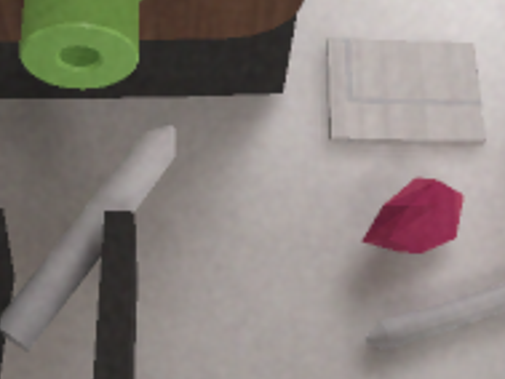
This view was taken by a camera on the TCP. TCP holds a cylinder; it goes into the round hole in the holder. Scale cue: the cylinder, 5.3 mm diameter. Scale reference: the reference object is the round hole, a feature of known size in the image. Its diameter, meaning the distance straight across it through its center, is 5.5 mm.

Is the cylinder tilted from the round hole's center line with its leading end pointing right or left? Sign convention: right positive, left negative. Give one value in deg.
35
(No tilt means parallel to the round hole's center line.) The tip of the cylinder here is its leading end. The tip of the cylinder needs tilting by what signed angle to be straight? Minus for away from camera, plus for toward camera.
-4°
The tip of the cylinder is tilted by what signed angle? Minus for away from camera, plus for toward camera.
+4°
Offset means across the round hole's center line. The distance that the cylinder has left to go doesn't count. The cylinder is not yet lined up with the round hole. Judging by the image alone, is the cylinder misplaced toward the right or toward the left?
Toward the right
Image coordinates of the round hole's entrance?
[79, 59]
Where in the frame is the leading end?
[171, 127]
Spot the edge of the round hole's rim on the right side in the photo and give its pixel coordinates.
[99, 59]
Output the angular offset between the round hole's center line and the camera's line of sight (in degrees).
57 degrees
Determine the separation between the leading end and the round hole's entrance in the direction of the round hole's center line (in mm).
11.1 mm
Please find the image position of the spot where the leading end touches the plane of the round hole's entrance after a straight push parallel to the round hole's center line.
[168, 58]
